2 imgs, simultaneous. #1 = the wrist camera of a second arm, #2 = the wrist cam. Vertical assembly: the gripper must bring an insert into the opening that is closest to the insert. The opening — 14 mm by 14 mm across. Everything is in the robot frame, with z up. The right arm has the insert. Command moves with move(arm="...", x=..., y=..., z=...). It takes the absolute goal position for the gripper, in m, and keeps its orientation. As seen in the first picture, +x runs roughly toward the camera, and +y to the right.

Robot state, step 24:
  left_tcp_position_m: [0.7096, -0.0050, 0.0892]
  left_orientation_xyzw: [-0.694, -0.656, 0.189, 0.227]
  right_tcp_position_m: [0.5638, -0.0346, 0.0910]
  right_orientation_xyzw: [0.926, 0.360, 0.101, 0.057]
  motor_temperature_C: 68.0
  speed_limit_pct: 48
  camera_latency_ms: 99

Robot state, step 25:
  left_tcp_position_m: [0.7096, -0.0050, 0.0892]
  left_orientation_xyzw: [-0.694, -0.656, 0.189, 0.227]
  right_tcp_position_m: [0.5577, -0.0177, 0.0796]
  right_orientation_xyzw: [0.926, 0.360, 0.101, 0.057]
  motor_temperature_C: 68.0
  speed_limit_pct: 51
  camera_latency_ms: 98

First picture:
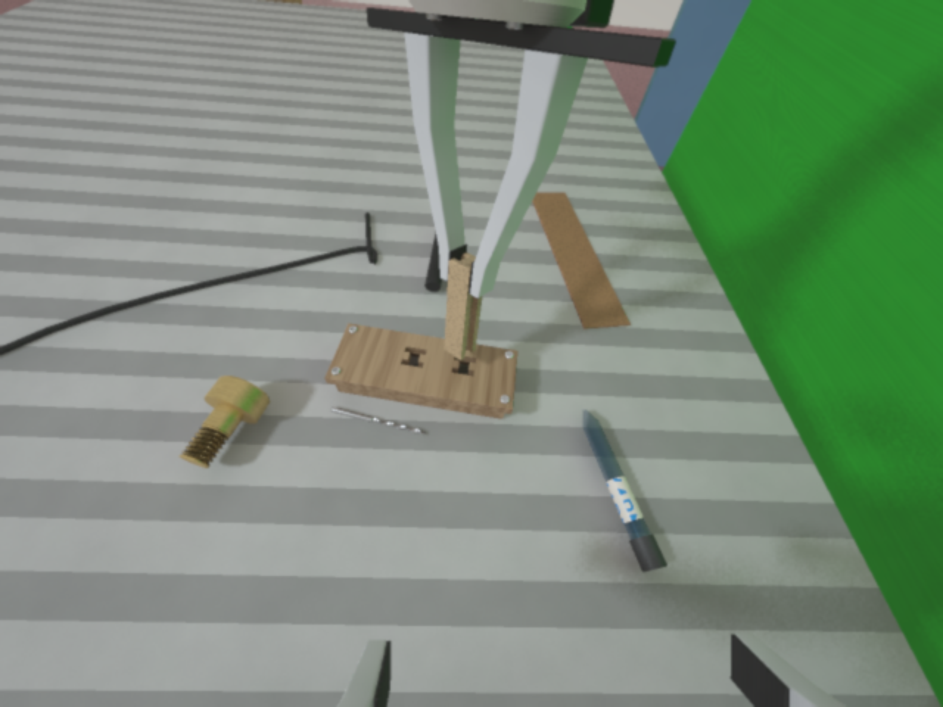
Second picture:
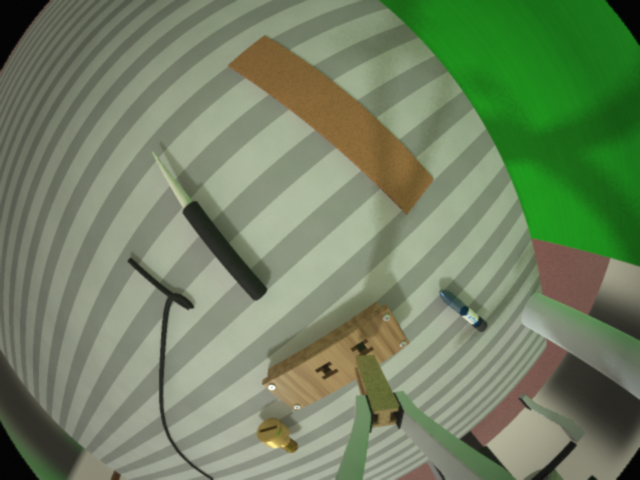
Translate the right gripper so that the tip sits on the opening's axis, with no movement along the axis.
move(arm="right", x=0.5589, y=-0.0143, z=0.0796)
